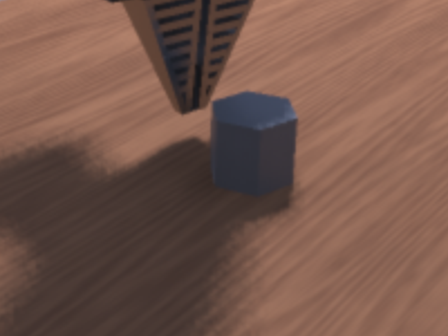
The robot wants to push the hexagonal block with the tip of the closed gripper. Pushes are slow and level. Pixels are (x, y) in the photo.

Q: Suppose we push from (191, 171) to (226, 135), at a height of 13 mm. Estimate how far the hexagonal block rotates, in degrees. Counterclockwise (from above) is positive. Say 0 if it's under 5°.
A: -63
